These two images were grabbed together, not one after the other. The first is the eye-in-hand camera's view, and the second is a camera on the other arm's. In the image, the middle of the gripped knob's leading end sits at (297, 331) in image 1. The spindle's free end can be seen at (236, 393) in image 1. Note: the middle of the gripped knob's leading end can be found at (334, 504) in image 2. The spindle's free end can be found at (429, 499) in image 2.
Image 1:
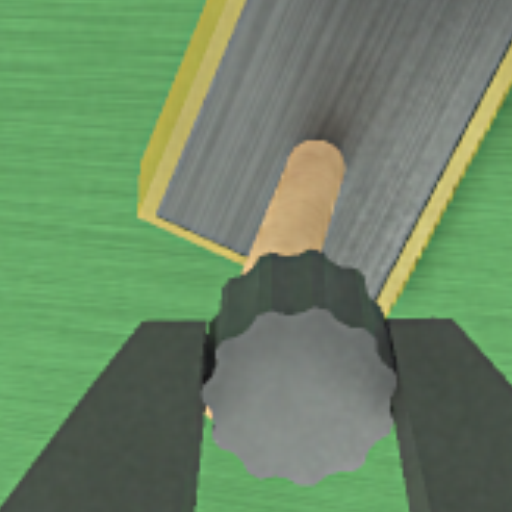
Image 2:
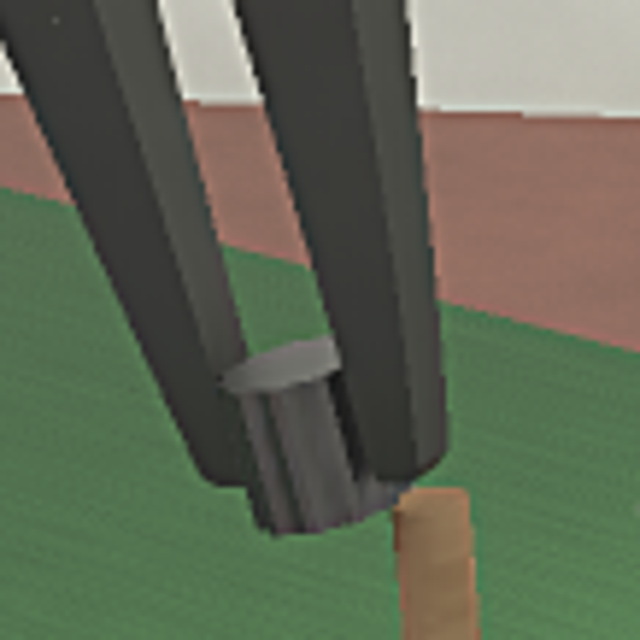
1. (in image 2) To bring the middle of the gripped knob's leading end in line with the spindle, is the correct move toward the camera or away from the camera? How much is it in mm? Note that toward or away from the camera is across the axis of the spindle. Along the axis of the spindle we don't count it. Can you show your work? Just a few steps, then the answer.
Image 2: leading end at (334, 504), spindle at (429, 499)
Image 1: leading end at (297, 331), spindle at (236, 393)
Let g be the gap along the axis, d the offset away from image 2's camera, and s the offset to the right in image 2
s ≈ -9.7 mm
In image 2 it looks 0.5 mm out along the axis: 0.94 g + 0.33 d + 0.01 s = 0.5
In image 1 it looks 3.5 mm across the axis (right is positive): 0.82 d - 0.58 s = 3.5
Solving: g = 1.5 mm, d = -2.6 mm
So: 2.6 mm away
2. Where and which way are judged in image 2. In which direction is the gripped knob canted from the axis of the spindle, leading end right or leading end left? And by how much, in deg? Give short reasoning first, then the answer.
Leading end at (334, 504)
10 mm back along its center line: (308, 412)
If it were straight, that would be at (324, 410)
The difference has a component of 15.9 px left
At about 9.96 px/mm, that's 15.9 / 9.96 = 1.6 mm
Its rear end leans asin(1.6 / 10) = 9° that way, so its leading end points right
So: 9 degrees right
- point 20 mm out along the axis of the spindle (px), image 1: (197, 503)
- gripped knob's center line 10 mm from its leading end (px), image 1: (299, 373)
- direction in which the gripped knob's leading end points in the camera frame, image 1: [0.00, -0.38, 0.93]
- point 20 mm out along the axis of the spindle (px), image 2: (412, 311)
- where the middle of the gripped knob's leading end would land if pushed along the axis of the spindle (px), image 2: (335, 517)
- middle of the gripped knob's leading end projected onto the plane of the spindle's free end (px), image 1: (299, 325)
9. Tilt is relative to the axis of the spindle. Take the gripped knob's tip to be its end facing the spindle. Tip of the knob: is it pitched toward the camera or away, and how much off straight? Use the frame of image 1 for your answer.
Away, 6°
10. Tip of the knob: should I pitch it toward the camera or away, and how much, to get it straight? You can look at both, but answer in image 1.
Toward, 6°
